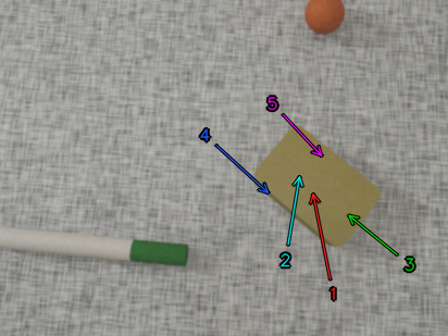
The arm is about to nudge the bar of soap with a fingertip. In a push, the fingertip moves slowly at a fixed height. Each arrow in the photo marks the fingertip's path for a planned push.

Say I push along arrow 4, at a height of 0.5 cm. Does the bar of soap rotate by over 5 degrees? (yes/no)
yes
